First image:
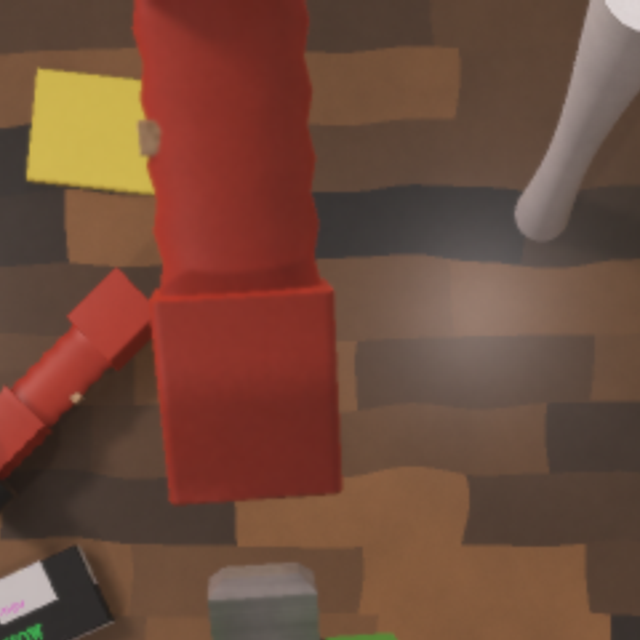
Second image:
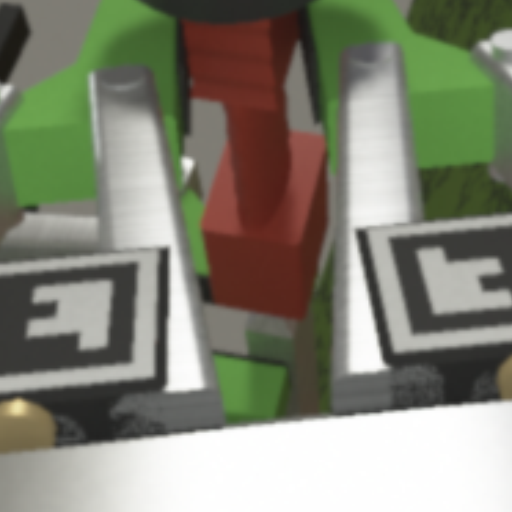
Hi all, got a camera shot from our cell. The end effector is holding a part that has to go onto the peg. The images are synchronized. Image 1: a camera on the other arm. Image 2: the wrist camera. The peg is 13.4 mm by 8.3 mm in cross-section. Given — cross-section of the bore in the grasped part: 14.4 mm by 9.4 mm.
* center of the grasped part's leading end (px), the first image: (255, 484)
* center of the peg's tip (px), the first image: (260, 570)
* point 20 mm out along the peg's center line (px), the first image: (248, 407)
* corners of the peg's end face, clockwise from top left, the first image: (223, 567), (297, 562), (299, 573), (222, 578)
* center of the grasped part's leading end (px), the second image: (273, 260)
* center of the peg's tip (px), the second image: (277, 293)
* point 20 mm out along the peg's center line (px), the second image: (269, 228)
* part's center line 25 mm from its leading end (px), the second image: (263, 170)
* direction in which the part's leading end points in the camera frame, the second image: [0.04, 0.64, 0.77]
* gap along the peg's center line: 11 mm
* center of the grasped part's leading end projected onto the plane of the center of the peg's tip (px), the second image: (276, 294)
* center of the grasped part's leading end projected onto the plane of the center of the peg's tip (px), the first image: (262, 570)
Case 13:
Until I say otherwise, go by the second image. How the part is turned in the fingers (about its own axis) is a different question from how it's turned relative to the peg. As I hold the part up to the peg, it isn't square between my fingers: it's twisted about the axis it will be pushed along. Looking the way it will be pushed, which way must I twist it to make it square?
Counterclockwise
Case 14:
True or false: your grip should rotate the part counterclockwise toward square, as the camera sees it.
True
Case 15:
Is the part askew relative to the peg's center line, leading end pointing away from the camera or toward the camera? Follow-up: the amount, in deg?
0 degrees
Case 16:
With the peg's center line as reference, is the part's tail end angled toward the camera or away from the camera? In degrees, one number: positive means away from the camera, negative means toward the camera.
0
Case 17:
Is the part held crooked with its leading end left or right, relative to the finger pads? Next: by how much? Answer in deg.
1 degree right
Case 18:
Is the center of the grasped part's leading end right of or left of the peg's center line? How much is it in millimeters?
0 mm
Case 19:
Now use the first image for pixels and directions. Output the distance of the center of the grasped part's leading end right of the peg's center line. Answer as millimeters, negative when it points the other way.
0
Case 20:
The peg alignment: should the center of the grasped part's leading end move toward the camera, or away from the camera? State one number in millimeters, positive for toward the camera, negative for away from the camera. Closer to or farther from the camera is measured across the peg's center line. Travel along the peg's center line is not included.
0
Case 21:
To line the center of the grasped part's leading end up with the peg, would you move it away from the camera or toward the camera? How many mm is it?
0 mm
